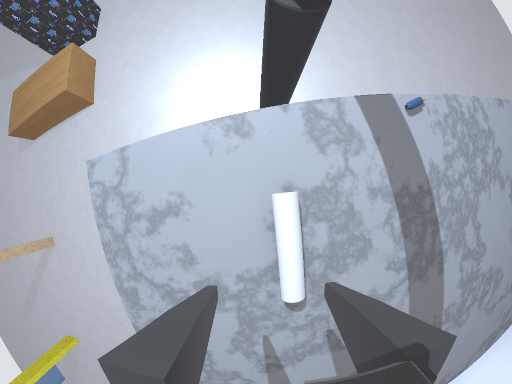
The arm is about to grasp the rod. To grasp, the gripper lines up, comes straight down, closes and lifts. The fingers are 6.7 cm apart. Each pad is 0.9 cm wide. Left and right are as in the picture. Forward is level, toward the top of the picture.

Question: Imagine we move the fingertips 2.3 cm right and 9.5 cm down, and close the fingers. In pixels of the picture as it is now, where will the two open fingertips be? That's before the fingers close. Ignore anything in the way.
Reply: [255, 248] and [318, 246]

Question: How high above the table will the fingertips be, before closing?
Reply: 0.8 cm

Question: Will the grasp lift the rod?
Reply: Yes
